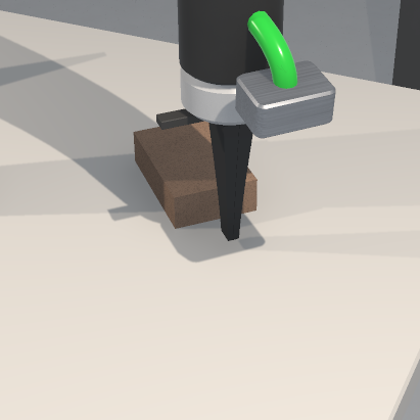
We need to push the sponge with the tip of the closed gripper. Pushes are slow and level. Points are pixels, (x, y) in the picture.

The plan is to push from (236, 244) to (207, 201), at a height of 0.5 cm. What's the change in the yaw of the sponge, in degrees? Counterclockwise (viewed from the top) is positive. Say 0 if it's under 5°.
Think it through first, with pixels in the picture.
In the picture, it goes mostly up.
The center of mass is at (193, 169). Projected to the push's height, it's at (193, 179).
The push's line passes through the center of mass.
Pushing up, through the center of mass, slides it with almost no turn.
Answer: 0
